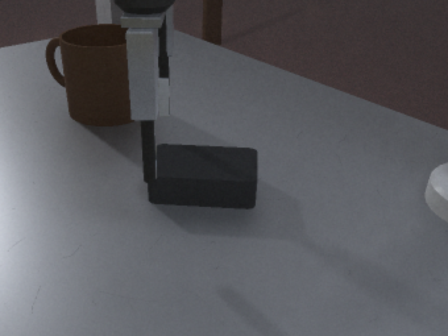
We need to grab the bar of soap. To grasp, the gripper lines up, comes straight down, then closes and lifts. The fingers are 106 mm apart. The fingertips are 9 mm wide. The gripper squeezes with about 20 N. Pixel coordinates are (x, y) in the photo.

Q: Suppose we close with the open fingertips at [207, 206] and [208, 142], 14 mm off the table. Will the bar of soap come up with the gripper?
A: Yes.
